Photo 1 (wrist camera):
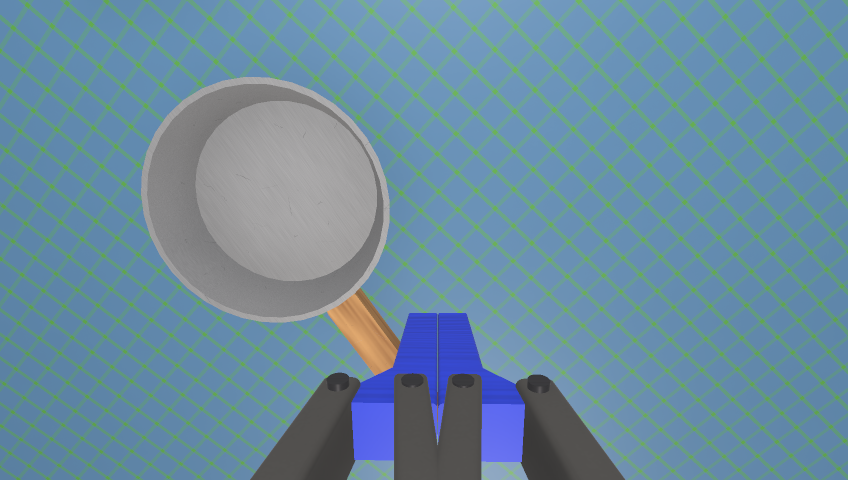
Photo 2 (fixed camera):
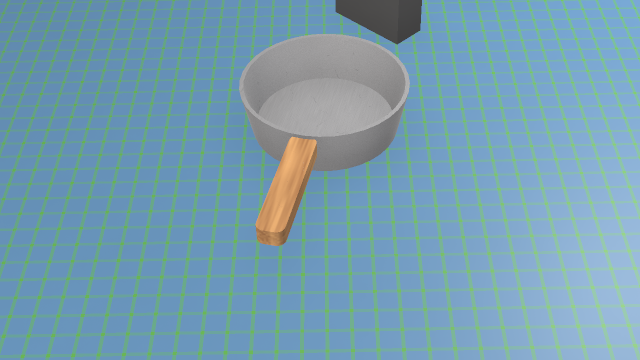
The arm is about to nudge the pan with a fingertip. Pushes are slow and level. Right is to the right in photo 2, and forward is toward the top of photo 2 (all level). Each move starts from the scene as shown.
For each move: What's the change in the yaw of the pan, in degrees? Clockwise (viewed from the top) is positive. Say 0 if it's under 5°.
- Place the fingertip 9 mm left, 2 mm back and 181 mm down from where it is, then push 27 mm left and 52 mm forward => -11
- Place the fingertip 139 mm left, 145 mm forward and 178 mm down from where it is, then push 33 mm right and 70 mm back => -18
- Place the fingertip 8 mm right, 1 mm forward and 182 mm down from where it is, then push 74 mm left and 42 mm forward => 13
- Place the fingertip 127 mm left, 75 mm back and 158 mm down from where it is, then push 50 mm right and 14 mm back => -16
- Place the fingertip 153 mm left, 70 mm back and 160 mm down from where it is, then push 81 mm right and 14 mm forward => -17
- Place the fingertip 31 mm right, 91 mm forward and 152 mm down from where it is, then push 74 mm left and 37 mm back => 15
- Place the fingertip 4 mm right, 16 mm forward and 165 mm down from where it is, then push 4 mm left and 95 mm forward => -28
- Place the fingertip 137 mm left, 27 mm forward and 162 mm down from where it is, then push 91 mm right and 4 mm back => -39
